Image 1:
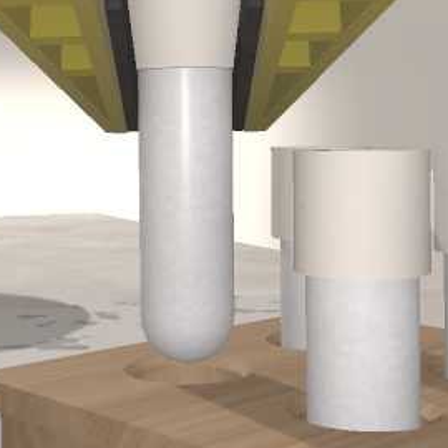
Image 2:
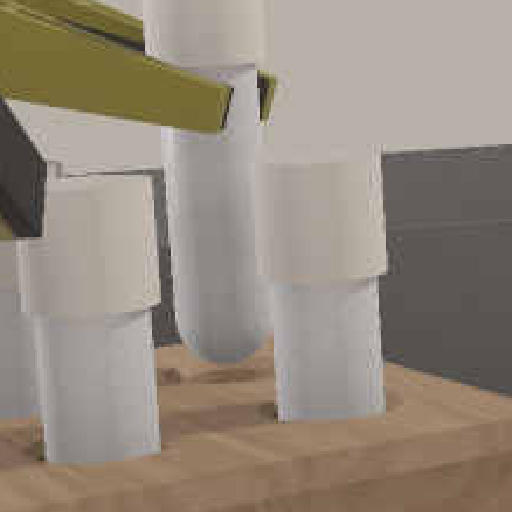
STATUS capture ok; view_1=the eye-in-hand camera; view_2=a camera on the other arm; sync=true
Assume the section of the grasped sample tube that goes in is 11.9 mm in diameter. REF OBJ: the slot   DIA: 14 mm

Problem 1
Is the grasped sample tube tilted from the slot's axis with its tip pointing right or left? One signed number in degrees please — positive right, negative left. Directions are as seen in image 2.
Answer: 0
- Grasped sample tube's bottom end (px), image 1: (187, 361)
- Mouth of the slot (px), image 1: (187, 368)
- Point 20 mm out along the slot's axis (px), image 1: (186, 211)
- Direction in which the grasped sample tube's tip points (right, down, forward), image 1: [0.01, 1.00, 0.01]
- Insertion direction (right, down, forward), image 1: [0.01, 1.00, 0.01]
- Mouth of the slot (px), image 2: (229, 370)
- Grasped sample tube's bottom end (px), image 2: (227, 362)
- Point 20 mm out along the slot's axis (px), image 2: (218, 210)
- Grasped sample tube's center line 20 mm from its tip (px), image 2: (216, 202)
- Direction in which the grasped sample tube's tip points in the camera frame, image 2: [0.06, 0.99, 0.14]
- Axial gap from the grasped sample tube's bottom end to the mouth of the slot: 1.0 mm
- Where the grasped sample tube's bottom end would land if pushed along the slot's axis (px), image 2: (228, 370)
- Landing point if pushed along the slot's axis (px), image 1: (187, 368)
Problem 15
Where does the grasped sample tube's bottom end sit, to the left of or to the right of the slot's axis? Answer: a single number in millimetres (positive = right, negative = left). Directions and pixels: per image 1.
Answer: 0.0
